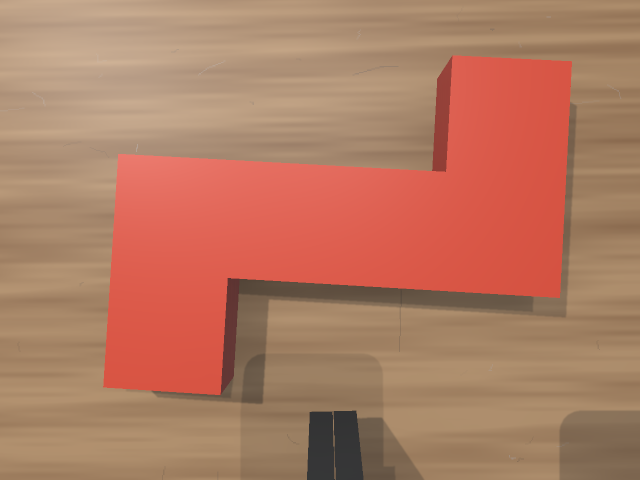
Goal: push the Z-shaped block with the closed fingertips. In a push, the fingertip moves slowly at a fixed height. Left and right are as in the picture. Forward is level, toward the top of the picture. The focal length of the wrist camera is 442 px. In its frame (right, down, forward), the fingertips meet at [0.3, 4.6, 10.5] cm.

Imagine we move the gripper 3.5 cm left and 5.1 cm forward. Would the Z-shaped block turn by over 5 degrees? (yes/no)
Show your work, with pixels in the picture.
The push goes from [333, 431] to [188, 216].
In the picture, it goes mostly up.
The center of mass is at [336, 226].
The push's line passes left of the center of mass.
Pushing up, left of the center of mass, turns it clockwise.
Answer: yes

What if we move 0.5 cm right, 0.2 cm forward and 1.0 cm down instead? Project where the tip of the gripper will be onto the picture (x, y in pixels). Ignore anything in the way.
[351, 407]
